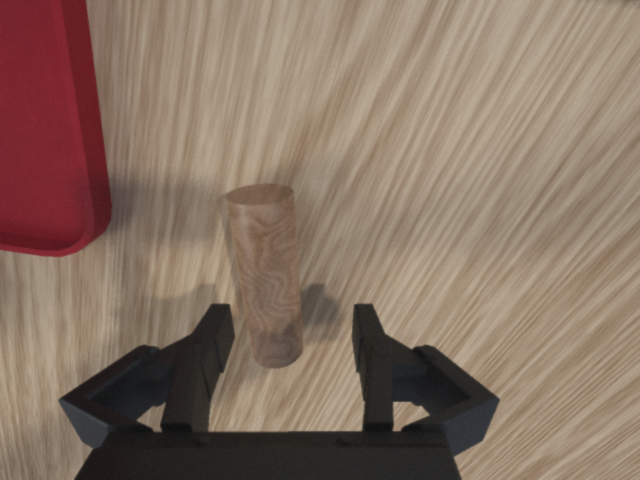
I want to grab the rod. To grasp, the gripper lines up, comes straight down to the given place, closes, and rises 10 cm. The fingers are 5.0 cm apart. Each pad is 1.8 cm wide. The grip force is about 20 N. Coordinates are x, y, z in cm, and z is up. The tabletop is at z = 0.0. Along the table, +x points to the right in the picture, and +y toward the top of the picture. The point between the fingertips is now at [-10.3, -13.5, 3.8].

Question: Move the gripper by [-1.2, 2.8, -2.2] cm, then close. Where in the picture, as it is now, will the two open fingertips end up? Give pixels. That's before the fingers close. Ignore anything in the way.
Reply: [210, 236] and [323, 237]

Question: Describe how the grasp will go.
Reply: It's held firmly, and lifts cleanly.

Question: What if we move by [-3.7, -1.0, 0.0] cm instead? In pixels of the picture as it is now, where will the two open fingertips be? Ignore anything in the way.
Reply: [149, 339] and [265, 339]

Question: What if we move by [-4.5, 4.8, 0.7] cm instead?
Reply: [71, 223] and [225, 223]

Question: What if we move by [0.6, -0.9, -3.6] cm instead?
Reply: [262, 286] and [355, 286]

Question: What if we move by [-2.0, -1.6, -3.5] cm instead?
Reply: [215, 298] and [307, 298]

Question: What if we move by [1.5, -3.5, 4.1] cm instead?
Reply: [260, 479] and [403, 479]
